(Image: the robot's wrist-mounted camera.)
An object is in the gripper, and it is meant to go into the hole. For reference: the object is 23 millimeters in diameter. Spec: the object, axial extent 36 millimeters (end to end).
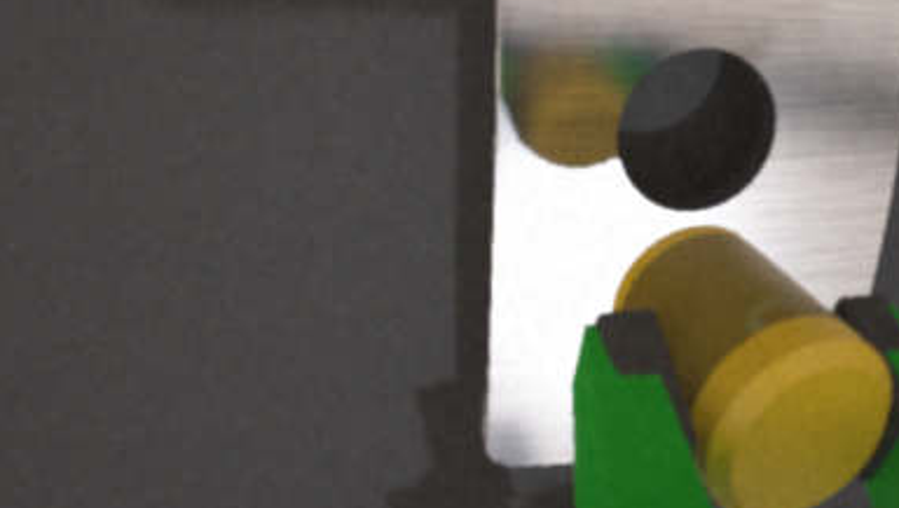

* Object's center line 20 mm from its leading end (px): (747,369)
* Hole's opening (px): (699,133)
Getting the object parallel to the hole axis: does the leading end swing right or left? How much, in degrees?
4.5 degrees right
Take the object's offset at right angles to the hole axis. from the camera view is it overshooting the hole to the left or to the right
to the left
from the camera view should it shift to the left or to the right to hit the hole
to the right
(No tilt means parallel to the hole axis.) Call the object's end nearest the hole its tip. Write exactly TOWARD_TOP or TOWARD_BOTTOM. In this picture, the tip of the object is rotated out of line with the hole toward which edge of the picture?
TOWARD_BOTTOM
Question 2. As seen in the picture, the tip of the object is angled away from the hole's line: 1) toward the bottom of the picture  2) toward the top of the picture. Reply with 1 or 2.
1
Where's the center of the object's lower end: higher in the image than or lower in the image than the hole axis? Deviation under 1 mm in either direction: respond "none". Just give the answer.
Lower
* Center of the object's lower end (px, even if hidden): (683,295)
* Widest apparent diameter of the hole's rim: 173 px
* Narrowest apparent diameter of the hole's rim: 151 px
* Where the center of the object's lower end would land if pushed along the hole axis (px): (626,207)
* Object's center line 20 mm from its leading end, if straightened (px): (734,377)
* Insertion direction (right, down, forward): [0.00, -0.32, 0.95]
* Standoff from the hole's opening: 30.5 mm
